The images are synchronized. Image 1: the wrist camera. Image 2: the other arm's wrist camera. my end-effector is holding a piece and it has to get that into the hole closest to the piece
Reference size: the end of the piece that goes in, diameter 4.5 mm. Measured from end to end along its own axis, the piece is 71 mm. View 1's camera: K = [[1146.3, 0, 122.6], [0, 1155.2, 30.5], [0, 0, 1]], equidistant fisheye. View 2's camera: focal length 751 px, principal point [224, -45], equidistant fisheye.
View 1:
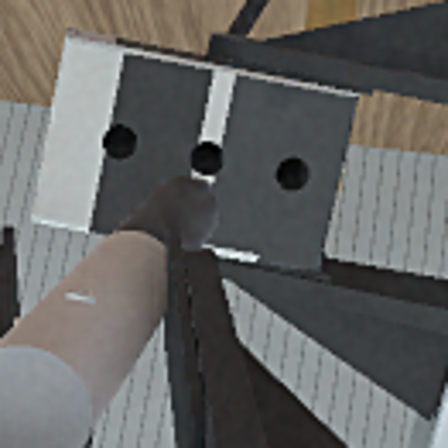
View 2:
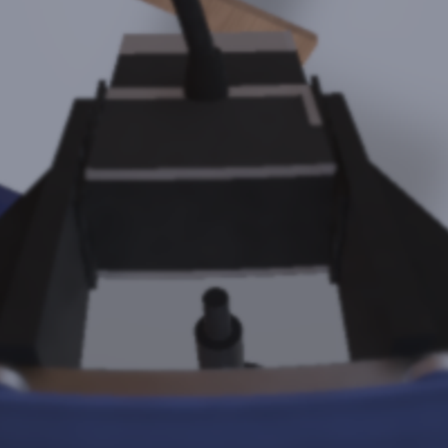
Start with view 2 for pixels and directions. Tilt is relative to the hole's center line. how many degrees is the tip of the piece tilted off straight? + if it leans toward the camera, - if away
+15°
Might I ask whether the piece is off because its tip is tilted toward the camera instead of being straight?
Yes
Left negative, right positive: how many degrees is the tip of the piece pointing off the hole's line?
-2°
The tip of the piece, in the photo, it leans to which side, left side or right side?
left
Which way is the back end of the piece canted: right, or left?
It's canted right.
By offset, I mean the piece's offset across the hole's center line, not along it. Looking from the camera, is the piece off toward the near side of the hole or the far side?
Far side
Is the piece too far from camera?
Yes
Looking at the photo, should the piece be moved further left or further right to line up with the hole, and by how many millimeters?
Further left, 1 mm
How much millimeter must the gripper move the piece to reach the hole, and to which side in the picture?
1 mm to the left
